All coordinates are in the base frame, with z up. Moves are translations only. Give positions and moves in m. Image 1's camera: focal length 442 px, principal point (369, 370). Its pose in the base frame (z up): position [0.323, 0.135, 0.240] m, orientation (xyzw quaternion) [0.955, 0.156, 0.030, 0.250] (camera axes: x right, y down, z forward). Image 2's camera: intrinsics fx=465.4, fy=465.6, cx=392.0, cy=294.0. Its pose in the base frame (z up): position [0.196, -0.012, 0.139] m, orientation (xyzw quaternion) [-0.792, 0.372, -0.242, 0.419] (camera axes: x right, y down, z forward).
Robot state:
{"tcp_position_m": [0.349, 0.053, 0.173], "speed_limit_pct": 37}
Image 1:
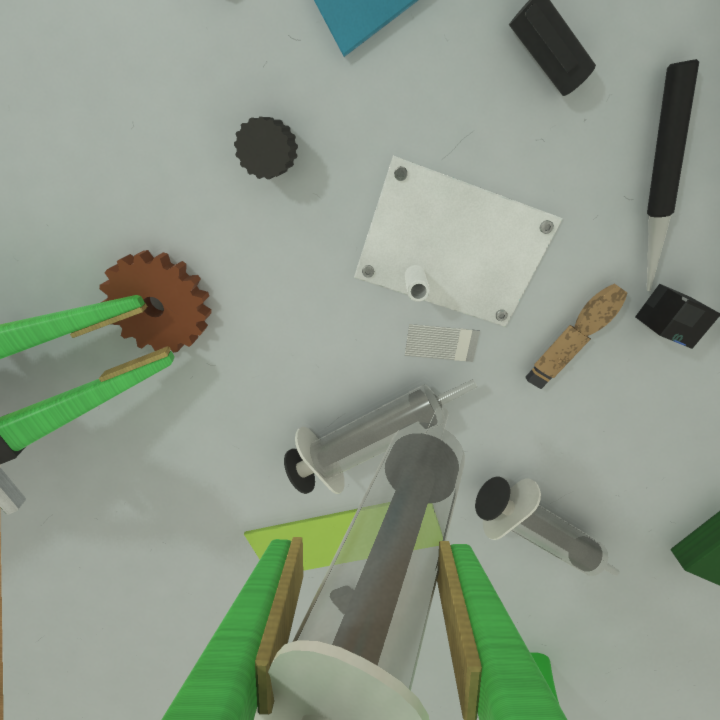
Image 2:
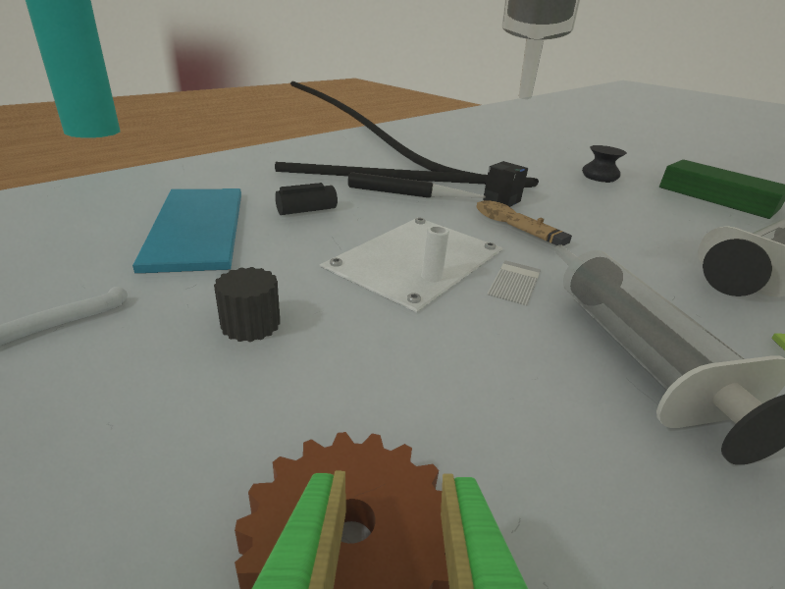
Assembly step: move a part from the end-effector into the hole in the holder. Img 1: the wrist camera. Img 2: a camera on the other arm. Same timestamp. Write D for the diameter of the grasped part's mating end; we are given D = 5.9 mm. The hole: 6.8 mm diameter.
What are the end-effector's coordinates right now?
[0.349, 0.053, 0.173]
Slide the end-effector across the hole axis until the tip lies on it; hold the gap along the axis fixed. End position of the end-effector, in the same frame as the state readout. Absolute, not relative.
[0.337, 0.075, 0.173]
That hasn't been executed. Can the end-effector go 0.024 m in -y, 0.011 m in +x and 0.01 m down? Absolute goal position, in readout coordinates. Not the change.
[0.360, 0.029, 0.163]
